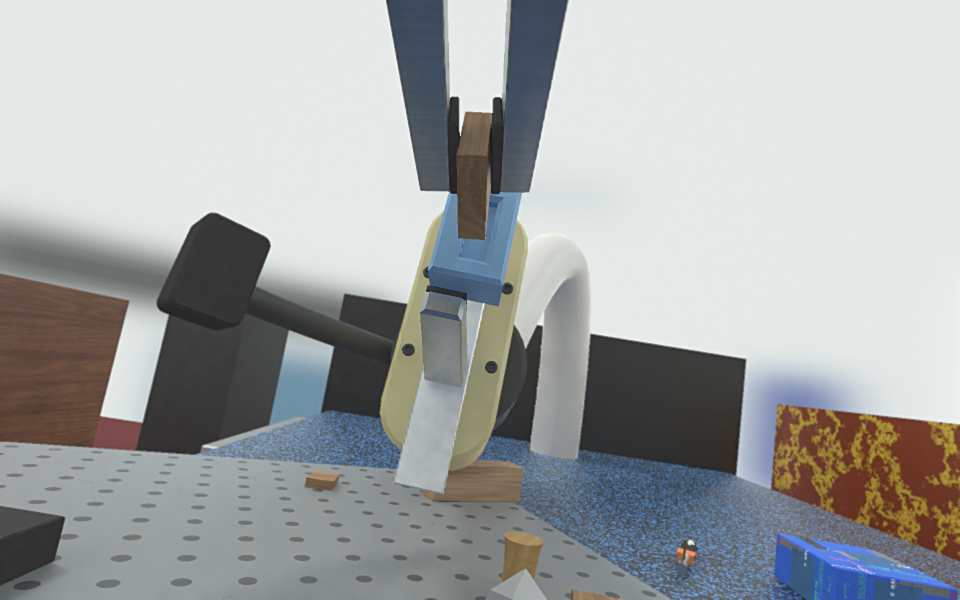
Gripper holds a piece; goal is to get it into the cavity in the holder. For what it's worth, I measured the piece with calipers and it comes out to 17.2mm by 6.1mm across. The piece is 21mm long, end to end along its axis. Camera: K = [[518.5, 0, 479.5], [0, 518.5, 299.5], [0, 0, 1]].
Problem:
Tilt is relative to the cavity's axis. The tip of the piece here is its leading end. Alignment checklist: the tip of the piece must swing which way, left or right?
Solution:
left
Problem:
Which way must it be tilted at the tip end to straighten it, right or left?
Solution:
left
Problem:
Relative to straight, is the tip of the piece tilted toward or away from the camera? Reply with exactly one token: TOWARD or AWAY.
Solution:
TOWARD
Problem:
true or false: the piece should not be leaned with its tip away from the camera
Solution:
false
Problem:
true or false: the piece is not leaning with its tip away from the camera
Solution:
true
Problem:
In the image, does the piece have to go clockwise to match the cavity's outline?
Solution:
Yes.
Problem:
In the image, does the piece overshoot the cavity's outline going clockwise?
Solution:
No.
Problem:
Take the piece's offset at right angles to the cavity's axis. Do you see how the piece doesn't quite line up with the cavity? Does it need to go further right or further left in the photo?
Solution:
It needs to go further right.
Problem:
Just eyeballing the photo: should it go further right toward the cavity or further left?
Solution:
It should go further right.
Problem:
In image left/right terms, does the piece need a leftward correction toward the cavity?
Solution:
No
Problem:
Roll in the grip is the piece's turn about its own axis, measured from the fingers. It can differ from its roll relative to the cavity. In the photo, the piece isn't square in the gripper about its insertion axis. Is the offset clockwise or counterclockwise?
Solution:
Clockwise
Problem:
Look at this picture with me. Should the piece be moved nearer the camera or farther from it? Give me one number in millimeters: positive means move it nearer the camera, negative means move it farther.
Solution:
-4.8 mm
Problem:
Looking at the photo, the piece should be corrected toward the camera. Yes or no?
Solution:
No
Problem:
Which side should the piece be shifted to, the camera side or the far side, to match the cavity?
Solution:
The far side, 4.8 mm.
